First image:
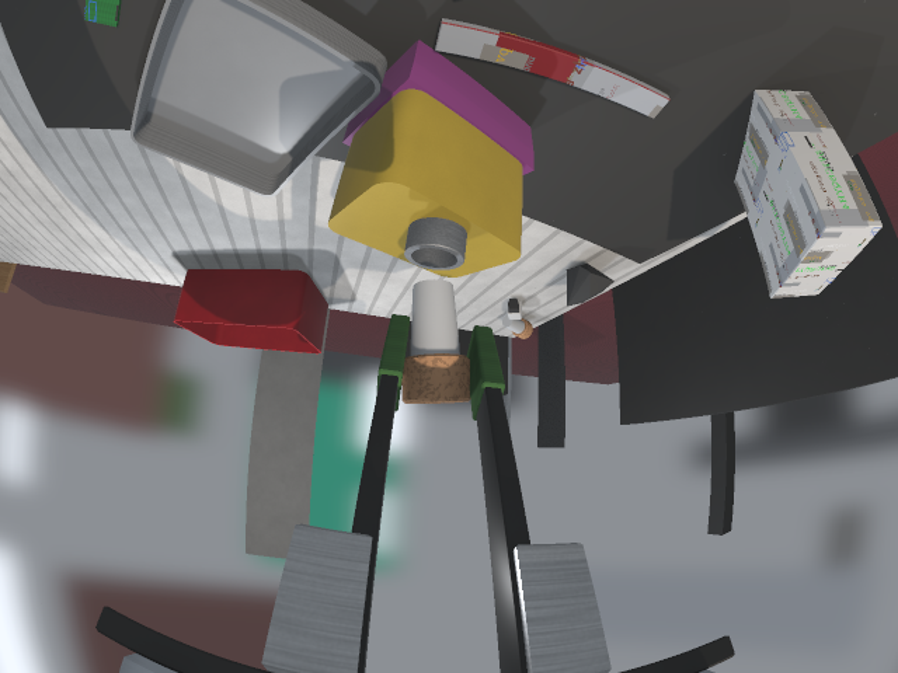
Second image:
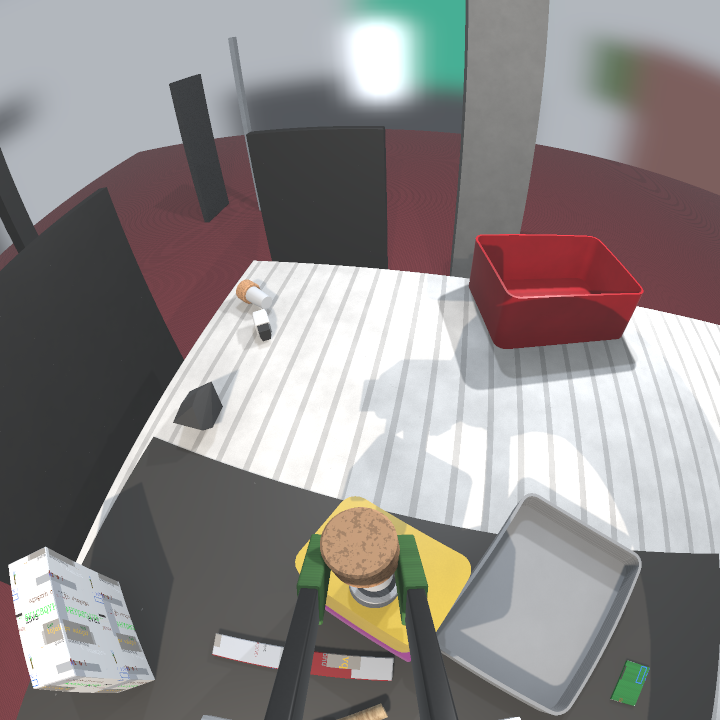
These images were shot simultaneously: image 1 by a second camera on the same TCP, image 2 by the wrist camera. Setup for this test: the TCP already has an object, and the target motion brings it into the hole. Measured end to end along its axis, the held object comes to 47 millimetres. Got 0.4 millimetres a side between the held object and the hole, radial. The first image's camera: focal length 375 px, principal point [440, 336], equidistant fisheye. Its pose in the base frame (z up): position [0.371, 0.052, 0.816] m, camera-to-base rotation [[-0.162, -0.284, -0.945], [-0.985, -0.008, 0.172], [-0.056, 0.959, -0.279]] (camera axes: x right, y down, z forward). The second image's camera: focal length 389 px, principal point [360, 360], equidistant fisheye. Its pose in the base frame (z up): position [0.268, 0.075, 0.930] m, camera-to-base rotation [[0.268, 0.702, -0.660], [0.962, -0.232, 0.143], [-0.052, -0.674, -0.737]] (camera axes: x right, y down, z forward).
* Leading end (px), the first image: [433, 286]
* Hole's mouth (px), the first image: [434, 258]
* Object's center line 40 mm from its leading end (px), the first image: [436, 385]
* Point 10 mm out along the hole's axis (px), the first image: [431, 280]
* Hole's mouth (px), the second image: [375, 578]
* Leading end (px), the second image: [374, 574]
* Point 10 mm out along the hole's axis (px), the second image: [376, 572]
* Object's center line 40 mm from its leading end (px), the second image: [360, 546]
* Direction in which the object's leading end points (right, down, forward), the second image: [0.15, 0.71, 0.69]
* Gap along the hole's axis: 13 mm
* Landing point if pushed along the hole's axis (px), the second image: [373, 580]
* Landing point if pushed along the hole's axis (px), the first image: [436, 257]
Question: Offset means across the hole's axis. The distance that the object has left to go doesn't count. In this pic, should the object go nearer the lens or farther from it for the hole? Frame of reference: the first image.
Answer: Farther
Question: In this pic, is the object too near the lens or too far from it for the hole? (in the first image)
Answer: Too near
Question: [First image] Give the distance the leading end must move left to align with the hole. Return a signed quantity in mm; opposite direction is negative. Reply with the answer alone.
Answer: 1
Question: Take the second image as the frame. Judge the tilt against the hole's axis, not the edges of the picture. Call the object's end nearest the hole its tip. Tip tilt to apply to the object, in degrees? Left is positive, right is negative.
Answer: +8°
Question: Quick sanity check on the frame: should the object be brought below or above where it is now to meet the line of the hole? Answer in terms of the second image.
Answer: Above
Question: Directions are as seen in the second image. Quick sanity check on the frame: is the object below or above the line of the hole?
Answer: Below
